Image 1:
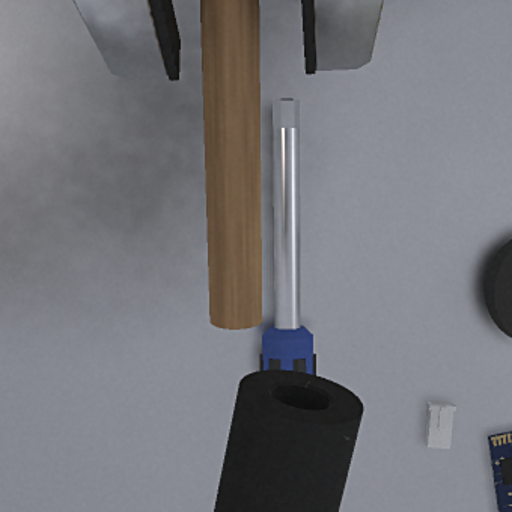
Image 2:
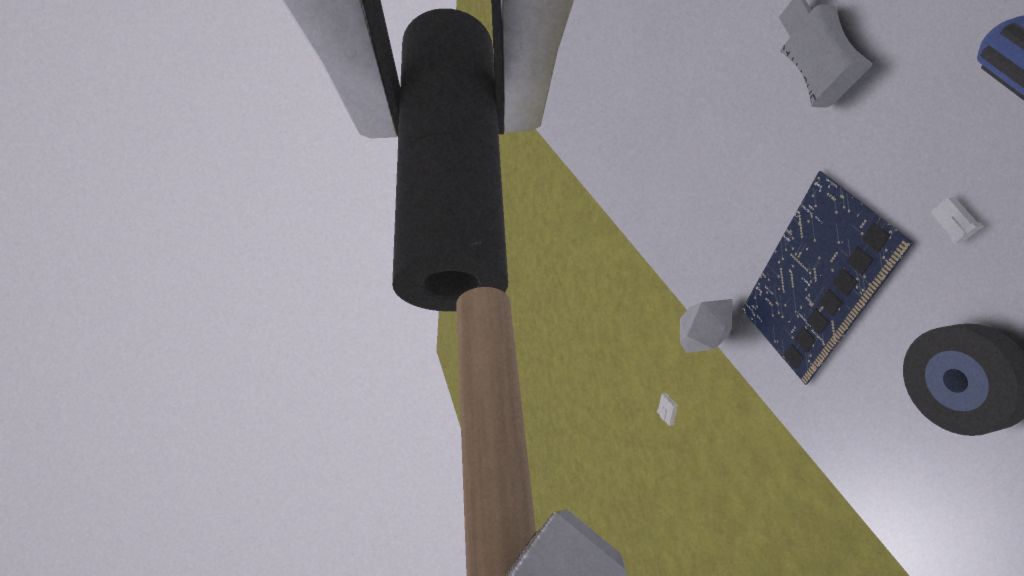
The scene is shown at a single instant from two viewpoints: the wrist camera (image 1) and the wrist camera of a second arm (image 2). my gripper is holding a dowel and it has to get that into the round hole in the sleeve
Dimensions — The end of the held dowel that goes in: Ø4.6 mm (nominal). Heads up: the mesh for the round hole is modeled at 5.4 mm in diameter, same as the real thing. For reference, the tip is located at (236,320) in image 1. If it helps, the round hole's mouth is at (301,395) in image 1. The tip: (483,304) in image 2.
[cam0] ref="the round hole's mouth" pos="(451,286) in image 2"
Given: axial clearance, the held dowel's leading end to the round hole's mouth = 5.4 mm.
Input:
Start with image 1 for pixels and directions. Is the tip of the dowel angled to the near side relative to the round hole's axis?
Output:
no
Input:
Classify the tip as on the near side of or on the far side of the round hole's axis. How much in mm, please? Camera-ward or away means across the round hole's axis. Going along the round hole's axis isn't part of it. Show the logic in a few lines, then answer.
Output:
Image 1: tip at (236,320), round hole at (301,395)
Image 2: tip at (483,304), round hole at (451,286)
Let g be the gap along the axis, d the offset away from image 1's camera, and s the offset to the right in image 1
s ≈ -7.0 mm
In image 1 it looks 5.1 mm out along the axis: 0.92 g + 0.38 d + 0.02 s = 5.1
In image 2 it looks 2.7 mm across the axis (right is positive): 0.96 d - 0.27 s = 2.7
Solving: g = 5.3 mm, d = 0.8 mm
Answer: 0.8 mm to the far side
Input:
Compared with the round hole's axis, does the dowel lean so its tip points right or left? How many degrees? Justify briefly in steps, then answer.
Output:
Tip at (236,320)
20 mm back along its center line: (231,85)
If it were straight, that would be at (280,90)
The difference has a component of 48.7 px left
At about 12.55 px/mm, that's 48.7 / 12.55 = 3.9 mm
Its back end leans asin(3.9 / 20) = 11° that way, so its tip points right
Answer: 11° right
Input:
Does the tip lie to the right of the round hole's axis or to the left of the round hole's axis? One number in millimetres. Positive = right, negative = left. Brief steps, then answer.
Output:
Tip at (236,320), round hole at (301,395)
Gap along the axis ≈ 5.4 mm
Pushed straight in, it lands at (225,376)
Its miss has a component of 78.7 px left
Scale that way ≈ 11.26 px/mm
Offset = 78.7 / 11.26 = 7.0 mm
Answer: -7.0
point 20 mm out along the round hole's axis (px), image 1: (350,175)
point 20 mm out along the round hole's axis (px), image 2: (453,499)
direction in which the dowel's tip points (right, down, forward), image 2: [-0.10, -0.78, 0.62]
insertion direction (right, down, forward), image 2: [-0.07, -0.88, 0.46]
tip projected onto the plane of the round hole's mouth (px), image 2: (481,250)
